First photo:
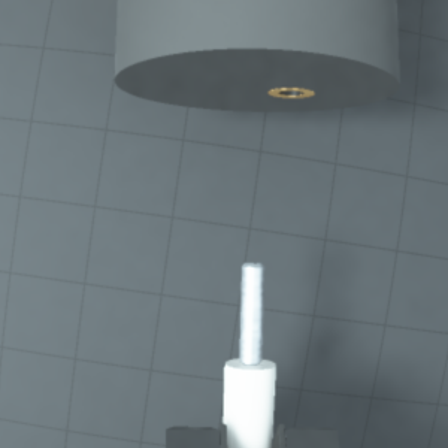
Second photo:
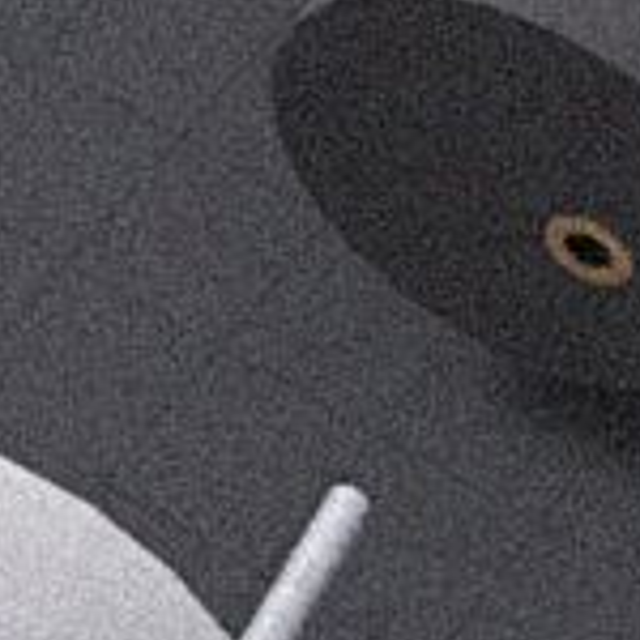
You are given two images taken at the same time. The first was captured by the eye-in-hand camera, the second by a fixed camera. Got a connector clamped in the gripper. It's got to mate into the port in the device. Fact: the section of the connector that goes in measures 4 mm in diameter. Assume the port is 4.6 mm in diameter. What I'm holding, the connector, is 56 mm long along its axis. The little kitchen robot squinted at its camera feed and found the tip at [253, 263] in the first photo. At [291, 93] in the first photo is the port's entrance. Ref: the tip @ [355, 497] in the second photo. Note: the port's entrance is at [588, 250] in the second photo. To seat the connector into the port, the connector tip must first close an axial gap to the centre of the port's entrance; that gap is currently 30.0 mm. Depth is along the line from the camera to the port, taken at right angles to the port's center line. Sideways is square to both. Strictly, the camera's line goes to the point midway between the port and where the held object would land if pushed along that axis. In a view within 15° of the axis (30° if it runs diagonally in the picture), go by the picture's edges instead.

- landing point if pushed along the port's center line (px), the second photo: [525, 229]
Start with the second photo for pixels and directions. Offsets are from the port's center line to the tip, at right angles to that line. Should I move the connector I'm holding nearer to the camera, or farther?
I should move it nearer.
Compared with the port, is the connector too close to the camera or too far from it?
Too far
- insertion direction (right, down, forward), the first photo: [0.02, -1.00, -0.06]
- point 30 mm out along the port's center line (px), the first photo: [288, 264]
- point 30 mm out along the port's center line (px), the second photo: [421, 521]
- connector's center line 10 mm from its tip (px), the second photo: [297, 595]
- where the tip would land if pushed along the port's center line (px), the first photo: [256, 92]
